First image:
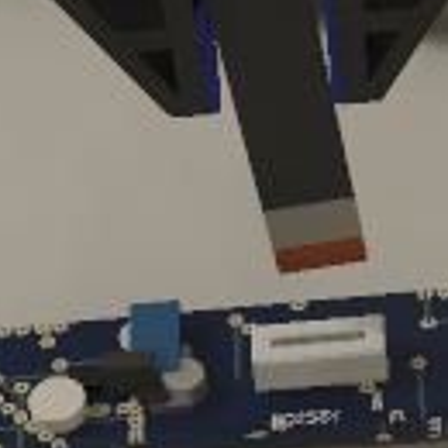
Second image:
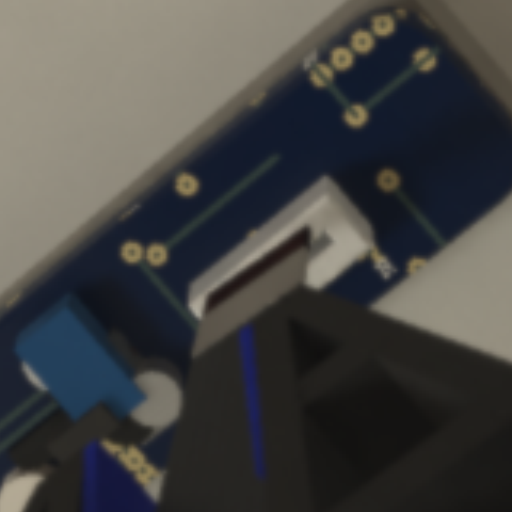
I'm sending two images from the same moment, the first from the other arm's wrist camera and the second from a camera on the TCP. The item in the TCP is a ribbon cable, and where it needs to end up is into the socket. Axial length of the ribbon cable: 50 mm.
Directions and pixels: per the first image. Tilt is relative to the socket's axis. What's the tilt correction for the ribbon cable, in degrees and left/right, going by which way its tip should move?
7° left
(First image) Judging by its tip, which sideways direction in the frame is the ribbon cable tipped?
Right
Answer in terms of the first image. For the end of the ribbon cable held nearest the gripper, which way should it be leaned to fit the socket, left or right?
right
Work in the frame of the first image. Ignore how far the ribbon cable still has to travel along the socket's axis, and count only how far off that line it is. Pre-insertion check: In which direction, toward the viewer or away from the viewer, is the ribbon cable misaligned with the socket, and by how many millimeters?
Away from the viewer, 4.3 mm
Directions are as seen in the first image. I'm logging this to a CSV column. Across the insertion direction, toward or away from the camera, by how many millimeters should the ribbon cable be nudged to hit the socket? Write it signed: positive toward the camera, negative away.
4.3
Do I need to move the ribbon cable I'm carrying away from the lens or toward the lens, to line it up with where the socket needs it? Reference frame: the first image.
I need to move it toward the lens.
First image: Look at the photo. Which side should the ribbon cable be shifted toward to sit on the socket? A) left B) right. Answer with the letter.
A
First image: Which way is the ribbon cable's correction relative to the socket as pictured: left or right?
Left
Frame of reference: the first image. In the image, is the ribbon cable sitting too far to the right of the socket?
Yes
